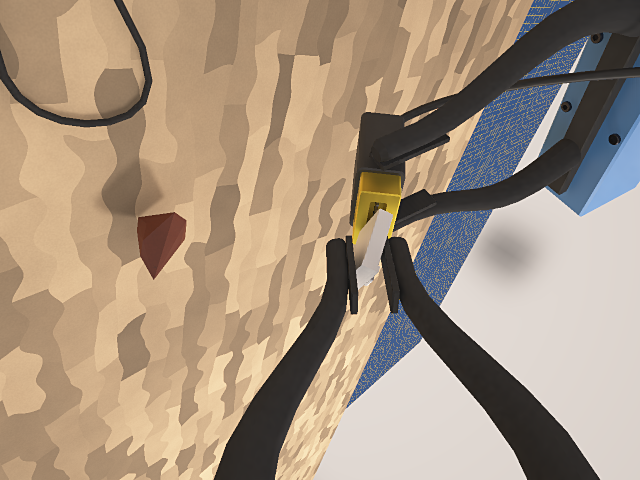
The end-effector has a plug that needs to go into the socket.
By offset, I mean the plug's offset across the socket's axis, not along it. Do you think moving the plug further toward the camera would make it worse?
Yes

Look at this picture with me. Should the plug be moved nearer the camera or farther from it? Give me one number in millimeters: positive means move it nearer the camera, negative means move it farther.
-2.0 mm

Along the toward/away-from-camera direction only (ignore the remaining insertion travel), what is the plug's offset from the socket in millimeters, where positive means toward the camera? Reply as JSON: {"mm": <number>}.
{"mm": 2.0}

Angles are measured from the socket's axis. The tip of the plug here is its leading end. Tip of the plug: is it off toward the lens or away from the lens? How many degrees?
Toward the lens, 10°

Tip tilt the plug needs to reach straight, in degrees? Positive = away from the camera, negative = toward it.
+10°

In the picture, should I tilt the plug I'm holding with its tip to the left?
Yes

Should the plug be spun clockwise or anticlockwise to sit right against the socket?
anticlockwise

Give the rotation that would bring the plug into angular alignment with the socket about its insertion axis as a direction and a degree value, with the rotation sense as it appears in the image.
anticlockwise 17 deg

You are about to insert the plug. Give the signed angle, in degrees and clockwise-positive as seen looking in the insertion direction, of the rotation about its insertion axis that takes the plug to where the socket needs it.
-17°

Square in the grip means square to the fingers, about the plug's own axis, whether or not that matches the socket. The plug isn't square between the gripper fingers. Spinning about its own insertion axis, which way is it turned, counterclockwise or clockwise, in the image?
clockwise
